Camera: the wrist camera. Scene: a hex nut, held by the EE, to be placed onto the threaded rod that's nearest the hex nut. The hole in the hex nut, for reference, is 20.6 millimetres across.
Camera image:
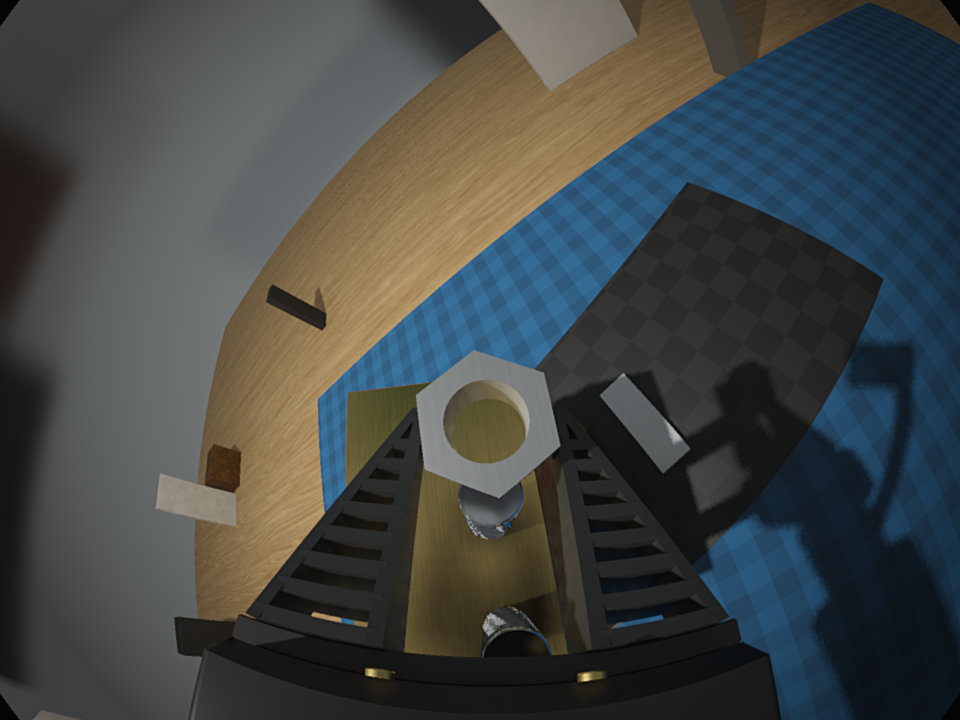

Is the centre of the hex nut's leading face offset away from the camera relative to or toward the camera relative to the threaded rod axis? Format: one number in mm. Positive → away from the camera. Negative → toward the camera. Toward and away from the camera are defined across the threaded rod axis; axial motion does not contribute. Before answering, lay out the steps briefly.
Leading end at [489, 433], threaded rod at [490, 493]
Gap along the axis ≈ 10.7 mm
Pushed straight on, it lands at [489, 445]
Its miss has a component of 47.9 px away from the camera
Scale that way ≈ 3.16 px/mm
Offset = 47.9 / 3.16 = 15.2 mm
So: +15.2

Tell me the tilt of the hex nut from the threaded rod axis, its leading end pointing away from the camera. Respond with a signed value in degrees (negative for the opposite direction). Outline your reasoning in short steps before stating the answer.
If it were straight, the hex nut would be seen about 21° from end-on
It's seen about 11° from end-on
Its tail end leans 21 - 11 = 10° toward the camera, so its leading end points away from the camera
So: +10

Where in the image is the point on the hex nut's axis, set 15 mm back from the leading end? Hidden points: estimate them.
[486, 422]

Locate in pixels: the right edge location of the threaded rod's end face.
[521, 493]

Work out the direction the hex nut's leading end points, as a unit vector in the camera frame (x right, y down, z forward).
[0.07, 0.38, 0.92]

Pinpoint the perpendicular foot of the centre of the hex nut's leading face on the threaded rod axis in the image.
[491, 486]

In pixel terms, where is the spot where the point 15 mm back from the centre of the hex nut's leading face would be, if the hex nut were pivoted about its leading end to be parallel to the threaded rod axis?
[489, 412]
